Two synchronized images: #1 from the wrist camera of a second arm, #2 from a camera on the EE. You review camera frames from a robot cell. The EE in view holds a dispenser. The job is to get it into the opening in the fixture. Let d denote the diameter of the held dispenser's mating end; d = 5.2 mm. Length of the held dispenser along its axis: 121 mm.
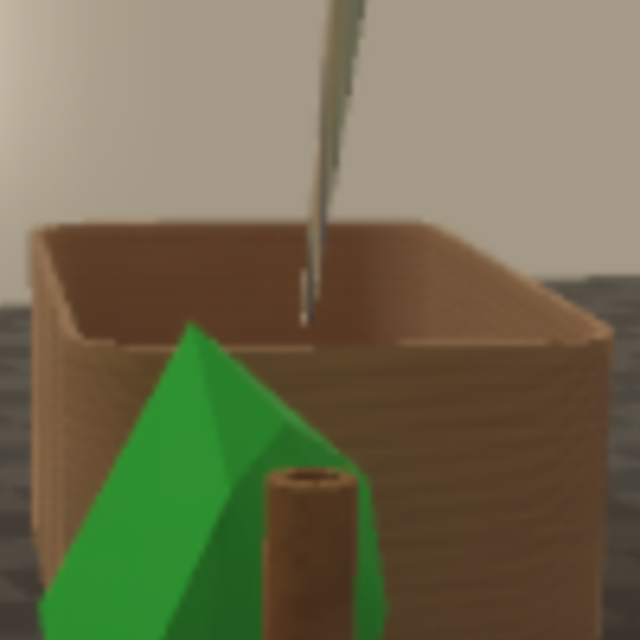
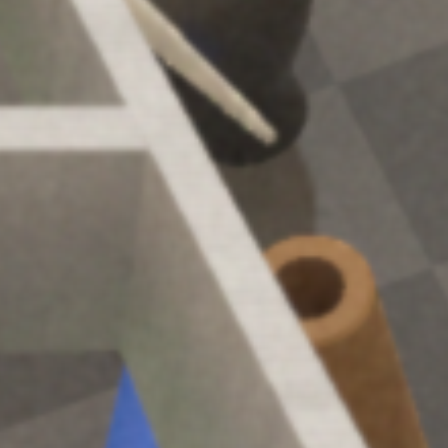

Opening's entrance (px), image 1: [312, 476]
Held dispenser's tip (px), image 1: [306, 321]
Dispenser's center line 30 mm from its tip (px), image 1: [337, 70]
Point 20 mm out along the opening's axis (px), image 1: [315, 298]
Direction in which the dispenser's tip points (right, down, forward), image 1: [-0.04, 0.82, 0.57]
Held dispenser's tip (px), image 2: [270, 137]
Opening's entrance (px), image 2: [307, 287]
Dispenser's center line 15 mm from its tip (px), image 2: [157, 34]
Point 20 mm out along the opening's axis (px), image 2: [251, 125]
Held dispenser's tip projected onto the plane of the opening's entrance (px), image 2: [317, 277]
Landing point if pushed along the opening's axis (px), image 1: [303, 474]

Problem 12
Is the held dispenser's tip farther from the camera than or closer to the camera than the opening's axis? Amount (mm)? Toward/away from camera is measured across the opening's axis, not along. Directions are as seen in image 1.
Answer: Farther, 1 mm

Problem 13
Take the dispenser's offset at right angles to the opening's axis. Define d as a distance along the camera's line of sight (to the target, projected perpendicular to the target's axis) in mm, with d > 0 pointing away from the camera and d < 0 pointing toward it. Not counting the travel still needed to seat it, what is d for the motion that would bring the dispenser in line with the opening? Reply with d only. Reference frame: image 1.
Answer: -1

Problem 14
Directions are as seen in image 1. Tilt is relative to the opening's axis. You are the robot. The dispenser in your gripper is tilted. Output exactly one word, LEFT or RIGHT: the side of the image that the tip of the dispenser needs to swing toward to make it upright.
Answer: RIGHT

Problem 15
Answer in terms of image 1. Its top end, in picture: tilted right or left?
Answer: right

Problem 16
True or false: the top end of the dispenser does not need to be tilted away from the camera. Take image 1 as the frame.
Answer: False
